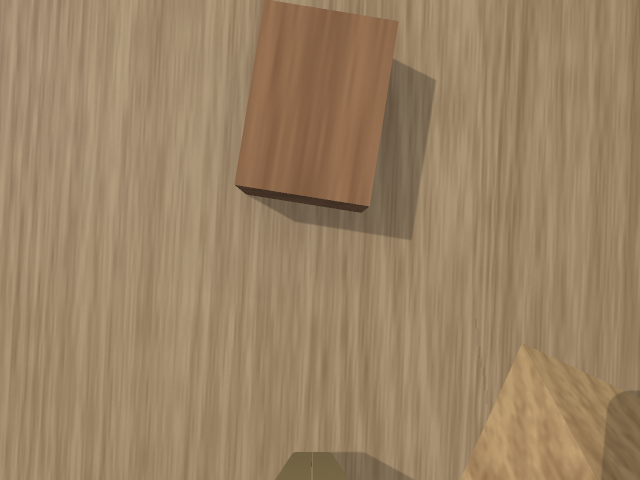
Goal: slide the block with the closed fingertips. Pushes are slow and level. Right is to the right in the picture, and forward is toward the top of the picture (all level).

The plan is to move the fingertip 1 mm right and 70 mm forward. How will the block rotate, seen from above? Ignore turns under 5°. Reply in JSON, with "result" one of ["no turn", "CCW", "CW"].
{"result": "no turn"}
